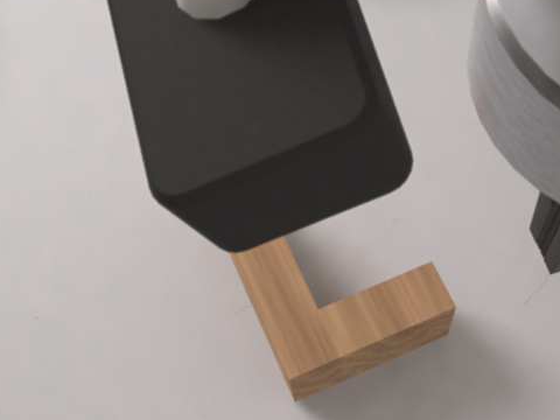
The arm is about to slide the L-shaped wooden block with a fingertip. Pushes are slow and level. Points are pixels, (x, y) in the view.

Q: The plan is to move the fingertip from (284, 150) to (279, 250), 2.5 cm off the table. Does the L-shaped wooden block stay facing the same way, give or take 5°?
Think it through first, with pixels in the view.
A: In the view, it goes mostly down.
The center of mass is at (311, 296). Projected to the push's height, it's at (310, 287).
The push's line passes left of the center of mass.
Pushing down, left of the center of mass, turns it counterclockwise.
Answer: No
